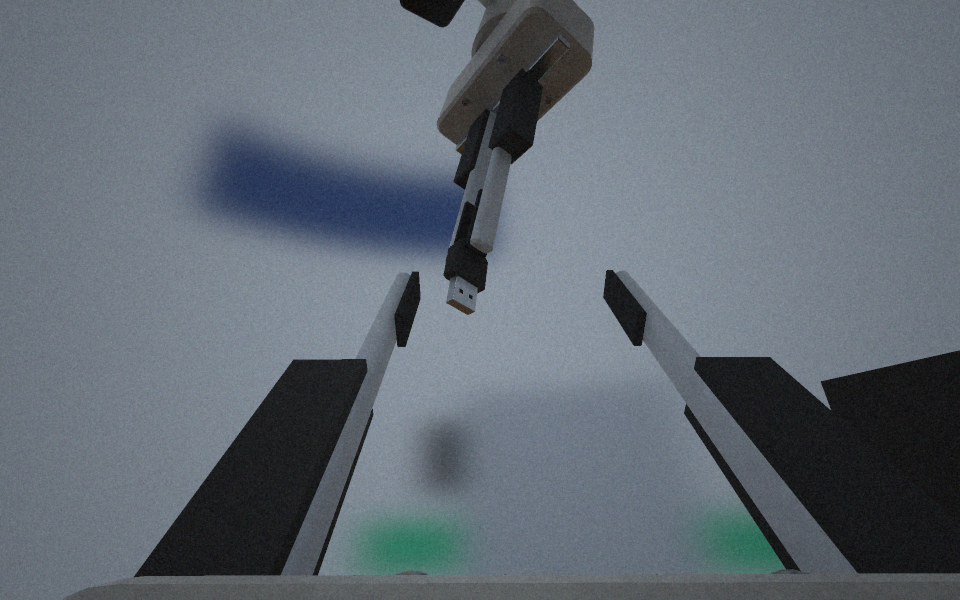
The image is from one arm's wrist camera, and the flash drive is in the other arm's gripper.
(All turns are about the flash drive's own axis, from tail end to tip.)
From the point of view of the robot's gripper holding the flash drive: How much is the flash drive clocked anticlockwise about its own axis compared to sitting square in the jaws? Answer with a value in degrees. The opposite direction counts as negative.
7
